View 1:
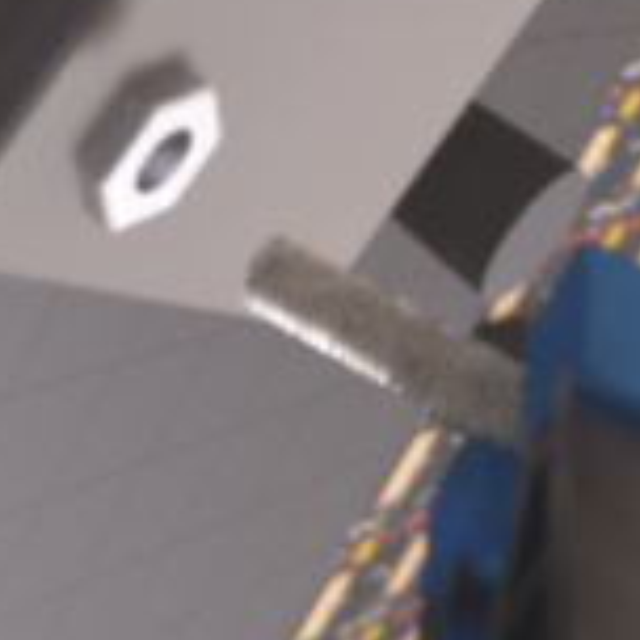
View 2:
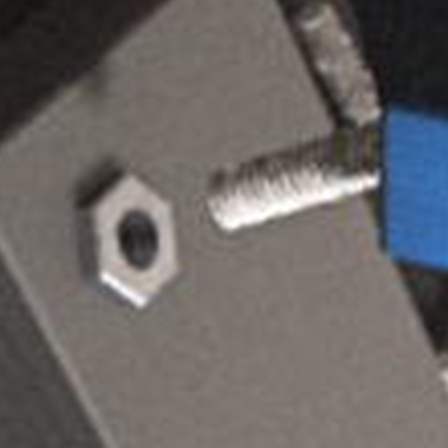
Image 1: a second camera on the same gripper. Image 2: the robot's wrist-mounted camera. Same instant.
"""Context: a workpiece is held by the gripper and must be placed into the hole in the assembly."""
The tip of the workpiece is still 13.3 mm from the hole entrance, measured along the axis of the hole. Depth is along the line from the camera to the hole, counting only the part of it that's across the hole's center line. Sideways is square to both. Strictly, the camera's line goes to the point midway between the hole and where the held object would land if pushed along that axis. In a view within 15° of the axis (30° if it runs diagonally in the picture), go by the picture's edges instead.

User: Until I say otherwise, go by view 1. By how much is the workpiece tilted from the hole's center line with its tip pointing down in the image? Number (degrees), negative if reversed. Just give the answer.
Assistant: 9

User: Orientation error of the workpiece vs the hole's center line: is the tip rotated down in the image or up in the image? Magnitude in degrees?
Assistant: 9° down

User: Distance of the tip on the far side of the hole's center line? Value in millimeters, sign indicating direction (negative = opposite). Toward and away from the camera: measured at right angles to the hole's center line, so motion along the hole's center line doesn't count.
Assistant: -3.0

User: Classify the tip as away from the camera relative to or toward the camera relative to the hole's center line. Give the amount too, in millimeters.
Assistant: 3.0 mm toward

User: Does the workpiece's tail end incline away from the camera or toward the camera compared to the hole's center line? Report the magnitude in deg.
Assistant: 5° toward

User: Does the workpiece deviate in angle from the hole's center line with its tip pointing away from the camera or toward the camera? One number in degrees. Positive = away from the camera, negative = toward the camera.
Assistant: 5
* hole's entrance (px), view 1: [164, 161]
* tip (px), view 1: [265, 270]
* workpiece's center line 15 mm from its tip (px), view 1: [430, 362]
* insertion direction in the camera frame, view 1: [-0.77, -0.56, 0.32]
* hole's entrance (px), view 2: [138, 238]
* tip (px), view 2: [223, 199]
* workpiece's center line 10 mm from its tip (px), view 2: [311, 171]
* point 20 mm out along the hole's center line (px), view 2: [297, 213]
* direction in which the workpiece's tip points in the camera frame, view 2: [-0.85, 0.27, 0.45]
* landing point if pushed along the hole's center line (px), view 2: [118, 217]
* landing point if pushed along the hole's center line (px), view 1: [137, 166]

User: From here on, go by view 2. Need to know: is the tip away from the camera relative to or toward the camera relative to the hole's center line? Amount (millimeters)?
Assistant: 2.4 mm toward

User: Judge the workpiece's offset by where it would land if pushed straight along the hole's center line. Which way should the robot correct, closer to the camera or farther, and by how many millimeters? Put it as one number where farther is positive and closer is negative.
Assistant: +2.4 mm
